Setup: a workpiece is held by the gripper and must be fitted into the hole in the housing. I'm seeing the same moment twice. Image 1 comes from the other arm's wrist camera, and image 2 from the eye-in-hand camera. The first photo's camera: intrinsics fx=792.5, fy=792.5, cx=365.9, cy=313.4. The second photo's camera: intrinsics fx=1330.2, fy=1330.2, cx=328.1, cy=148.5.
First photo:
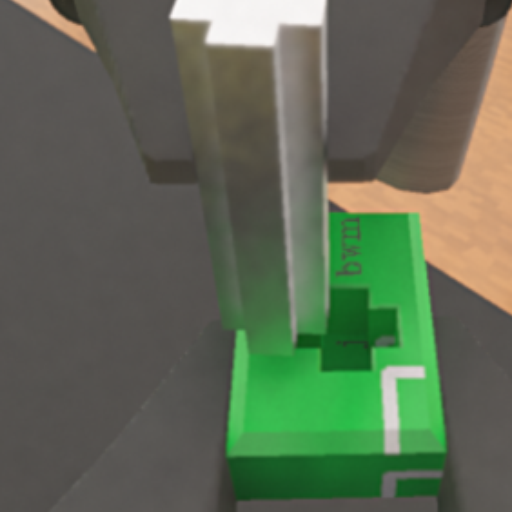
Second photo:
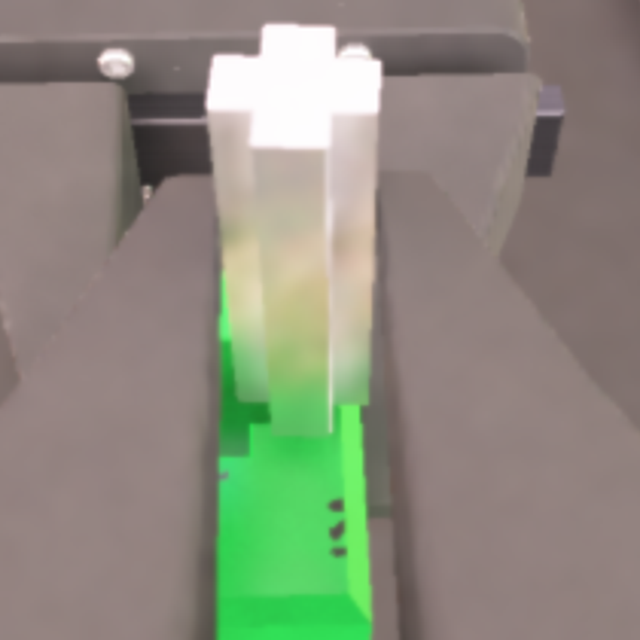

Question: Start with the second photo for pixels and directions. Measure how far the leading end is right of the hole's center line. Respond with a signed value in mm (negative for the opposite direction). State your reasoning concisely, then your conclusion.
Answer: Leading end at (304, 379), hole at (217, 394)
Gap along the axis ≈ 2.9 mm
Pushed straight in, it lands at (304, 392)
Its miss has a component of 87.0 px right
Scale that way ≈ 8.37 px/mm
Offset = 87.0 / 8.37 = 10.4 mm
Final answer: 10.4
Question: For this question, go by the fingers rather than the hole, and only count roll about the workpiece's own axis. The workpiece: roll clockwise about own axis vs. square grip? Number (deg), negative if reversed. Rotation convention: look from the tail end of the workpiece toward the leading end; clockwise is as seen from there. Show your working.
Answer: Across its leading end, its midline runs from (239, 377) to (369, 381)
Square in the fingers, that would run from (239, 381) to (369, 377)
So it's rolled about 4° clockwise
Final answer: 4
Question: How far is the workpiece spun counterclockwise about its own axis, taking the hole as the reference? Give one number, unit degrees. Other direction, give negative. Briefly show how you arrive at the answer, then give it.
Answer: Across its leading end, its midline runs from (239, 377) to (369, 381)
Matched to the hole, that would run from (239, 381) to (369, 377)
So it's rolled about 4° clockwise
Final answer: -4
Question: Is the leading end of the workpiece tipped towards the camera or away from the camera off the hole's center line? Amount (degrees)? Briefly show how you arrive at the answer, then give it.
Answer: Leading end at (304, 379)
30 mm back along its center line: (299, 218)
If it were straight, that would be at (301, 211)
The difference has a component of 6.1 px towards the camera
At about 7.42 px/mm, that's 6.1 / 7.42 = 0.8 mm
Its tail end leans asin(0.8 / 30) = 2° that way, so its leading end points away from the camera
Final answer: 2° away
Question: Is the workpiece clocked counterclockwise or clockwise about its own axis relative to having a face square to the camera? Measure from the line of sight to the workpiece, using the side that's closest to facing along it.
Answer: clockwise
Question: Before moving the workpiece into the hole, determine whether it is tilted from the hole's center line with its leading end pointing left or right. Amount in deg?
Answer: 1° right
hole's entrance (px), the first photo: (345, 326)
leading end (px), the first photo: (276, 315)
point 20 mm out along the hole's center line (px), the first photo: (345, 233)
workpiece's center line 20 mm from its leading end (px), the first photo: (268, 215)
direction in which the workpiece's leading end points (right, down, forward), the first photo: [-0.03, 0.66, 0.75]
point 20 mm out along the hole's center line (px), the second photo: (206, 291)
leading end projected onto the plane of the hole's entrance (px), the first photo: (277, 326)
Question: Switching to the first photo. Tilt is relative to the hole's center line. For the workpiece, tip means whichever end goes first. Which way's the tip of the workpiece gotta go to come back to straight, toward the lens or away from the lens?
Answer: Away
